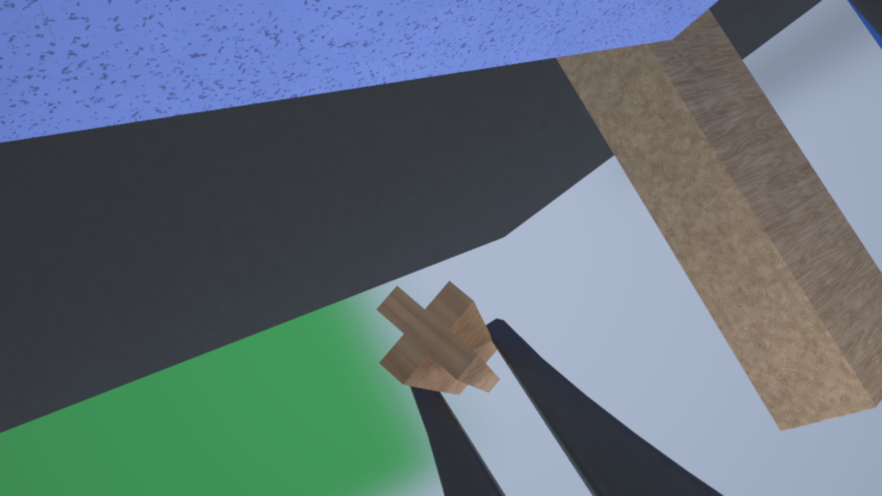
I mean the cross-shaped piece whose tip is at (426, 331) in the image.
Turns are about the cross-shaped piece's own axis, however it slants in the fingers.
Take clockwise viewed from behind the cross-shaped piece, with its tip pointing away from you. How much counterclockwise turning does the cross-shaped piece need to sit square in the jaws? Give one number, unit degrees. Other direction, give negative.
+16
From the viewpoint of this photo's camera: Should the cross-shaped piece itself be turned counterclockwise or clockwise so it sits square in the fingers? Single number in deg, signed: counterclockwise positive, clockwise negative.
-16
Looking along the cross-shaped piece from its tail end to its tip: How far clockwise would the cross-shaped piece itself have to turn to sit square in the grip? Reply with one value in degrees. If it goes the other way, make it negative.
-16
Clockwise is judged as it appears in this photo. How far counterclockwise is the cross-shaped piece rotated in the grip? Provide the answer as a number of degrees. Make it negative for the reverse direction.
+16
